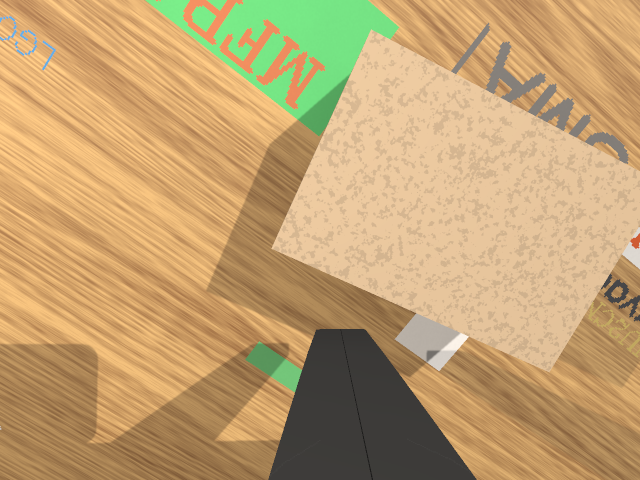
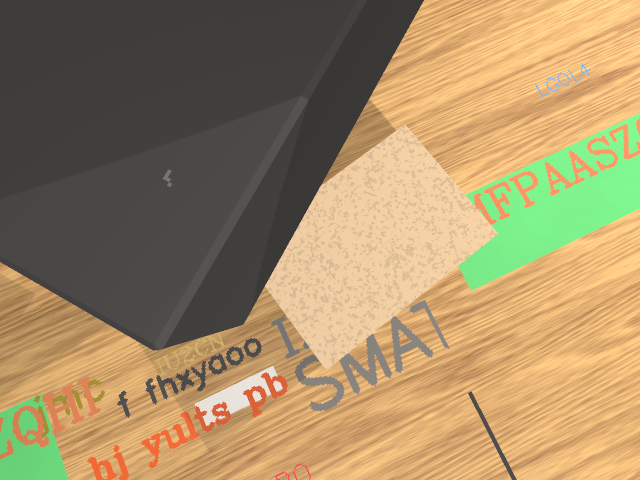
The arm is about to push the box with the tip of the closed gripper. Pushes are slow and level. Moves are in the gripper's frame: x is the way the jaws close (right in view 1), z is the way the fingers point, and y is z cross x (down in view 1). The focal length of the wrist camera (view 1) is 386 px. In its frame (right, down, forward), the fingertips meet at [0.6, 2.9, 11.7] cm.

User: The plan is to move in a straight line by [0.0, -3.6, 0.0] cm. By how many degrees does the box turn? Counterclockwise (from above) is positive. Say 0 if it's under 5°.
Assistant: -21

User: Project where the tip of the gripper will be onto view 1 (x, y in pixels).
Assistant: [342, 217]

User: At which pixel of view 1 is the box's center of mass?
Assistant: [440, 207]
